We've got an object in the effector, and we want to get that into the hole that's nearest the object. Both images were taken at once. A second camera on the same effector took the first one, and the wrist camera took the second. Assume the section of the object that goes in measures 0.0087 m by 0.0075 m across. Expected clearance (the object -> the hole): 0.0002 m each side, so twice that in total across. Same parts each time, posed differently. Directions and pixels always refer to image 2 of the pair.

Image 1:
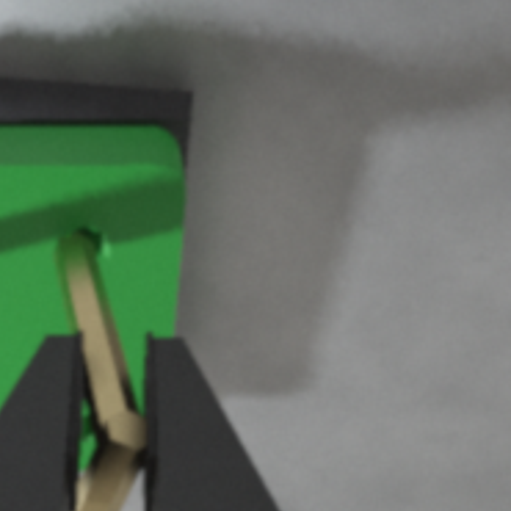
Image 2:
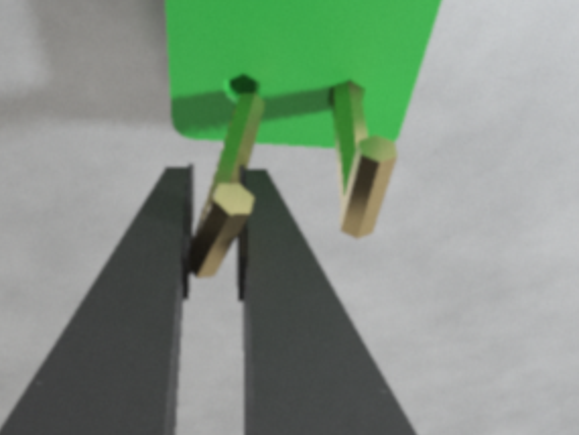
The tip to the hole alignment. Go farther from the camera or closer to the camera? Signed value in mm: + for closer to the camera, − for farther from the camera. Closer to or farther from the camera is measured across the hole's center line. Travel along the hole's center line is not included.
2

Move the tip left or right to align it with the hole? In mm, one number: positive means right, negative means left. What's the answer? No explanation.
-3

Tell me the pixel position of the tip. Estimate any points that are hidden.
(250,103)

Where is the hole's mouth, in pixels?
(241,90)

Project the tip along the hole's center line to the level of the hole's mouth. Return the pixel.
(250,96)

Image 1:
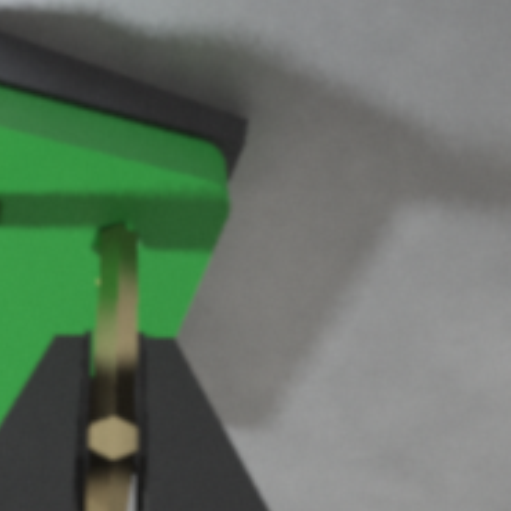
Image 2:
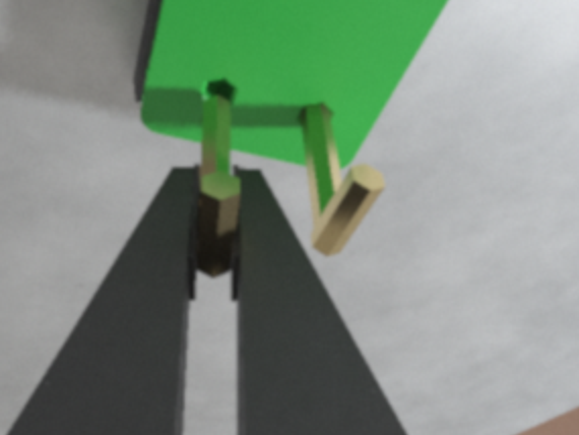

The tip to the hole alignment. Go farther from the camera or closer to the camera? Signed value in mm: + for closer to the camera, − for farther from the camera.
3

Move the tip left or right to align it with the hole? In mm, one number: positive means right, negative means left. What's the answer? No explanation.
1

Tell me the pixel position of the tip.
(216,106)

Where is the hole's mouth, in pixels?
(218,93)

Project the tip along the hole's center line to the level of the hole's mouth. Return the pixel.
(216,101)

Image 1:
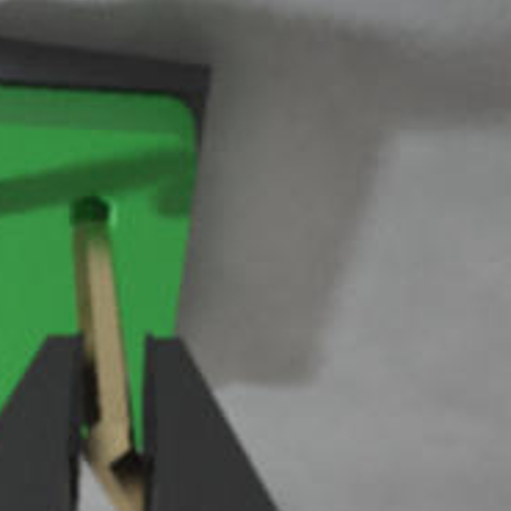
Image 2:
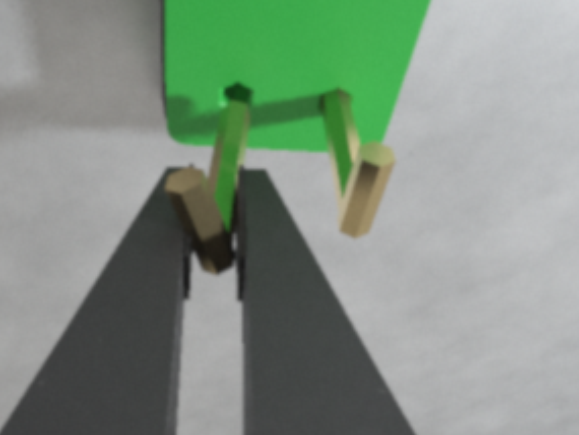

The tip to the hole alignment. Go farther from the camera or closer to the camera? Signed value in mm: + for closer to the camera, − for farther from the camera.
0

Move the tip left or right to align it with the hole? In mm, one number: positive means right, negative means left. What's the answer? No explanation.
0

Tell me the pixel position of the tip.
(235,112)

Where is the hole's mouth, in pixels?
(236,97)

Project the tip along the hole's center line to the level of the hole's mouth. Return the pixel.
(235,98)

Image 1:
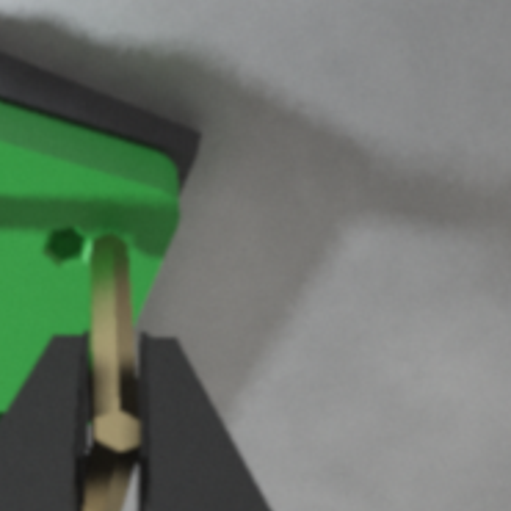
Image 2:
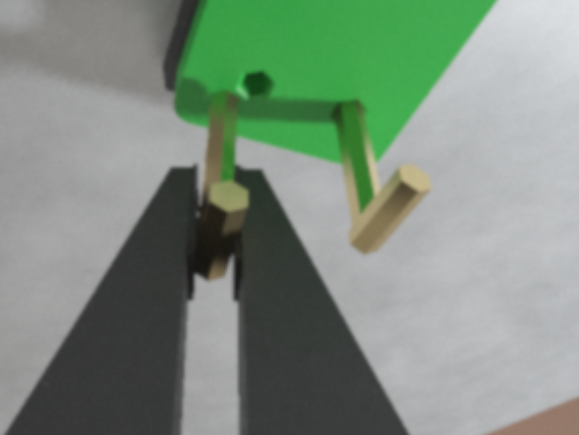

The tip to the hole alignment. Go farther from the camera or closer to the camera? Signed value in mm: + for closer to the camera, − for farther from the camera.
2

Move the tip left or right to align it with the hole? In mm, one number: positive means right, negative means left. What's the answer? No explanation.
9

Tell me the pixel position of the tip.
(223,100)

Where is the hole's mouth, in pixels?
(255,86)

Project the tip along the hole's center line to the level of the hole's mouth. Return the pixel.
(224,92)

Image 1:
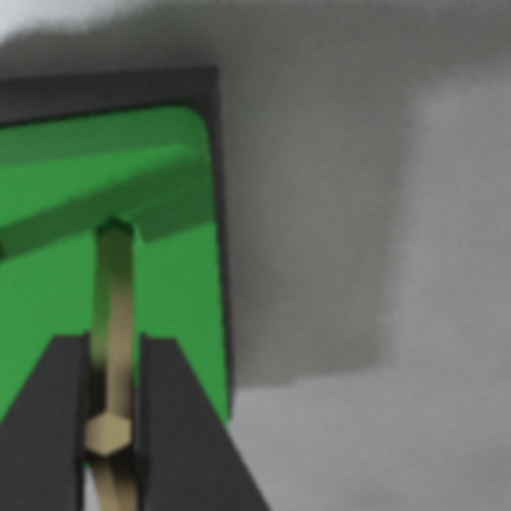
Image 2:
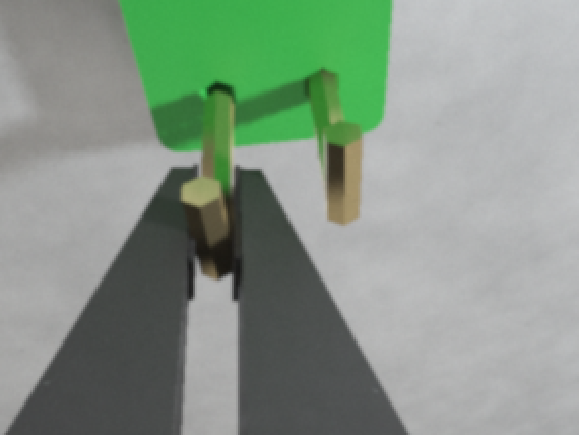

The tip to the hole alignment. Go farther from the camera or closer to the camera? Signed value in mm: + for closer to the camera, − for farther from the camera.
0

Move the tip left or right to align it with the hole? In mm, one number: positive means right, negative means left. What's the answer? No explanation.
0

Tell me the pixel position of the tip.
(218,102)

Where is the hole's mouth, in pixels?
(218,97)

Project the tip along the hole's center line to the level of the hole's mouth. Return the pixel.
(218,96)
